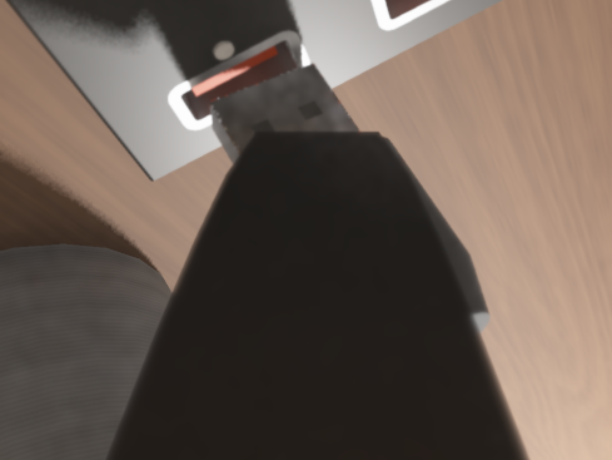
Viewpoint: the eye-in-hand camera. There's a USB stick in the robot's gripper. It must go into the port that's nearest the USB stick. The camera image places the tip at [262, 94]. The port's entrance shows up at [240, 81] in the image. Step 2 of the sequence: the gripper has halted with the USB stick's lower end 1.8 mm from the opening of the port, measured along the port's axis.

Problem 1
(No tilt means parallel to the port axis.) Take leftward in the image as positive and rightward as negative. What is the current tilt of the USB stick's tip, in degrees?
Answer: 5°
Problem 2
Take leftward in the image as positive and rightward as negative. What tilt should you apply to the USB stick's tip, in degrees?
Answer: -5°
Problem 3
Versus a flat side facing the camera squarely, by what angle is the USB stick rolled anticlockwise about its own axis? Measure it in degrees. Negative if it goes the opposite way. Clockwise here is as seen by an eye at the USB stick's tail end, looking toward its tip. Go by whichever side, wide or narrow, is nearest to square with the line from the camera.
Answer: -19
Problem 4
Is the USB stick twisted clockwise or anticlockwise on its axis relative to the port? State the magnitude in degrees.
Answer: 16 degrees clockwise
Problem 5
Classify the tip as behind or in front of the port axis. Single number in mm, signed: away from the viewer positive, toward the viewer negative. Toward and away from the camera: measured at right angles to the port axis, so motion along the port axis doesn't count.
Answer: +1
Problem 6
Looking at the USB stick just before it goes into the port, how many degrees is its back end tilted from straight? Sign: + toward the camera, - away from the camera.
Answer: -4°
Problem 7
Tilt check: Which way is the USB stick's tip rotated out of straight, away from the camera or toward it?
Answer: The tip is rotated 4° toward the camera.
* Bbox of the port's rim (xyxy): [178, 38, 300, 122]
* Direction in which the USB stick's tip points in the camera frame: [-0.47, -0.78, 0.42]
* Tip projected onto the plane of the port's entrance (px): [256, 83]
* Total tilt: 6 degrees
